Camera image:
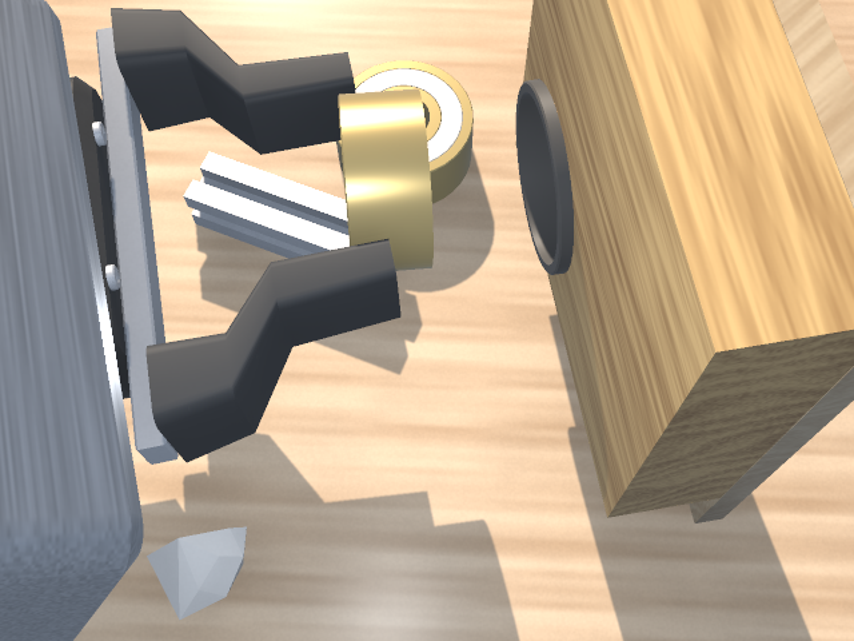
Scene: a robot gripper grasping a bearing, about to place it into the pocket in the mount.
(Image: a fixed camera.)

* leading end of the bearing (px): (424, 179)
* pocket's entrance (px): (536, 179)
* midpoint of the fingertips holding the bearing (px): (374, 183)
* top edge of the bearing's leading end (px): (417, 89)
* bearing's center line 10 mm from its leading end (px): (378, 182)
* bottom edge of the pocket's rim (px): (547, 264)
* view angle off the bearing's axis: 86°
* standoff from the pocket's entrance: 25.3 mm
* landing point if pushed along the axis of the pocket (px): (539, 161)
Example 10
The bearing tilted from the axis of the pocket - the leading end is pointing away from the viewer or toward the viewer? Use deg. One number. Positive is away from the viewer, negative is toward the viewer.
-1
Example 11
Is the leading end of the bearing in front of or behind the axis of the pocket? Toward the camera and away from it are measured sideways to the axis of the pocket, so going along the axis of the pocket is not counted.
in front
